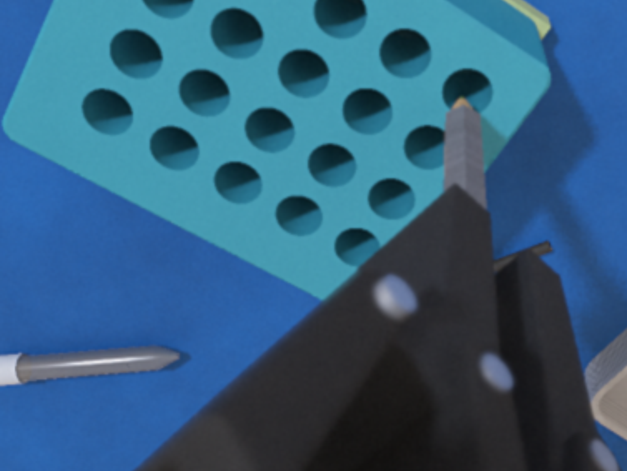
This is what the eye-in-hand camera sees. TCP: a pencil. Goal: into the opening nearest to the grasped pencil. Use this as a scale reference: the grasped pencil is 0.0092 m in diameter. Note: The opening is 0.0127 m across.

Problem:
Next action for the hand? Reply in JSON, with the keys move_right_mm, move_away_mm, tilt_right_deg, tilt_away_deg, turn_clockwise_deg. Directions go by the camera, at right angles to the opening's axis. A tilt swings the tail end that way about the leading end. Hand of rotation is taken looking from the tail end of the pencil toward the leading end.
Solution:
{"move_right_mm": 1.4, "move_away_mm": -0.9, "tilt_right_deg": 0, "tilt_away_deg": 0, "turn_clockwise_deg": 0}

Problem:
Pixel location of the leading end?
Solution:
(461, 98)

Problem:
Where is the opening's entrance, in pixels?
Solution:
(467, 92)

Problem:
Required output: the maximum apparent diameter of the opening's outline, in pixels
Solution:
51

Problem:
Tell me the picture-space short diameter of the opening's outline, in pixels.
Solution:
48

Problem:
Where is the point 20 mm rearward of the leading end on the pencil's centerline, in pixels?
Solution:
(462, 131)

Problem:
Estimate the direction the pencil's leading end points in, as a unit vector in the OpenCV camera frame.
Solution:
[0.00, -0.50, 0.87]

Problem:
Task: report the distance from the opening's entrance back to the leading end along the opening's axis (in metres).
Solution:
0.0014

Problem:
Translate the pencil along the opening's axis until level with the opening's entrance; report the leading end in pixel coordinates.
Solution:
(461, 96)

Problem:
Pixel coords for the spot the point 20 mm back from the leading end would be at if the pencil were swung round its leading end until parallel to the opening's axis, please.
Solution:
(462, 131)
